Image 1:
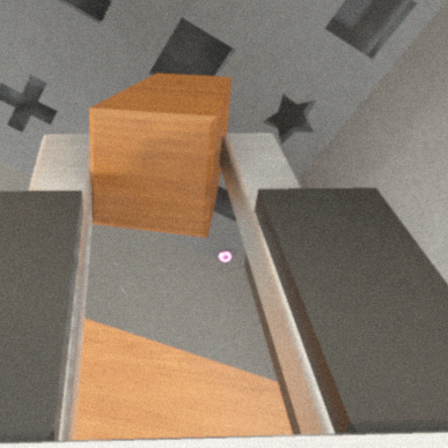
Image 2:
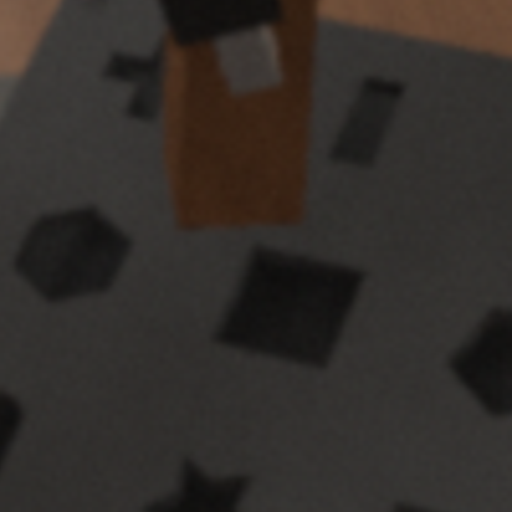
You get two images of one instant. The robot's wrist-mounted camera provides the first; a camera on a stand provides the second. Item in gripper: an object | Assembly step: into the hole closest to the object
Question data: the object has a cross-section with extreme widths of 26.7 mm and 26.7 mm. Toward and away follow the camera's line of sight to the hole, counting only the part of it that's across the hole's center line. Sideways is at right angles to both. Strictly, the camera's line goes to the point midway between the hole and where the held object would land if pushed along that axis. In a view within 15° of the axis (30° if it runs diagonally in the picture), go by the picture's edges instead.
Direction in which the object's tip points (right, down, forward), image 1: [0.22, -0.29, 0.93]
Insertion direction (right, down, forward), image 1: [-0.02, -0.48, 0.88]
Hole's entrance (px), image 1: (191, 61)
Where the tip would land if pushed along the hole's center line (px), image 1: (181, 78)
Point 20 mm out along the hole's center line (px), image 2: (278, 253)
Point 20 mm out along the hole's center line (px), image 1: (197, 75)
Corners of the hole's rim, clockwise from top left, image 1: (181, 17), (236, 49), (201, 102), (148, 73)
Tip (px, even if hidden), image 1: (191, 111)
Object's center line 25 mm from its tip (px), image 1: (182, 125)
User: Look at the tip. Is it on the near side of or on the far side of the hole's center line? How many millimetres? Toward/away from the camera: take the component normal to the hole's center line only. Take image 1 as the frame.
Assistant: 5.4 mm to the far side
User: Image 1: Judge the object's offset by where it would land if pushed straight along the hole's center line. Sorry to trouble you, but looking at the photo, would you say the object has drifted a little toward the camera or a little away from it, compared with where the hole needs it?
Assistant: away
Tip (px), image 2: (231, 191)
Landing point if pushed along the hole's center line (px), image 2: (252, 297)
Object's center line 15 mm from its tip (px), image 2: (234, 135)
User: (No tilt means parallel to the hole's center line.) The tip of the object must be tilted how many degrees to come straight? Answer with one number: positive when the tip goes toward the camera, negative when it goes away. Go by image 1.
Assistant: +16°
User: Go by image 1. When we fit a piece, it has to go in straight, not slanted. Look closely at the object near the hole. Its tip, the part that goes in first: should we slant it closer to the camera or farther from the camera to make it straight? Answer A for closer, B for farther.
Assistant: A
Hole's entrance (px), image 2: (288, 305)
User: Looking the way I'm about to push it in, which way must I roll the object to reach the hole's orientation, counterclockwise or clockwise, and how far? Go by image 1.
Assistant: Clockwise, 29°.
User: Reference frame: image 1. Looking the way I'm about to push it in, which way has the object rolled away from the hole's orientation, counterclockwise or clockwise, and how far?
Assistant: Counterclockwise, 29°.
